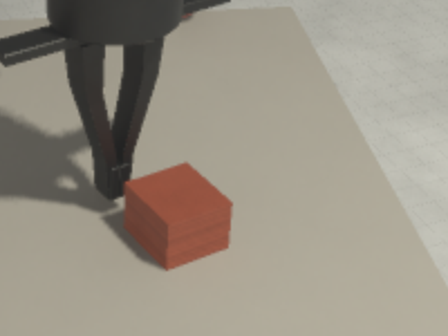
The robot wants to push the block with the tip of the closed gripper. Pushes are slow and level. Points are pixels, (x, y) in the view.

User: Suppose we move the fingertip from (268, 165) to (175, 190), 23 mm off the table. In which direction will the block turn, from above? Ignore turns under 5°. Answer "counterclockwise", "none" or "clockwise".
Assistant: counterclockwise
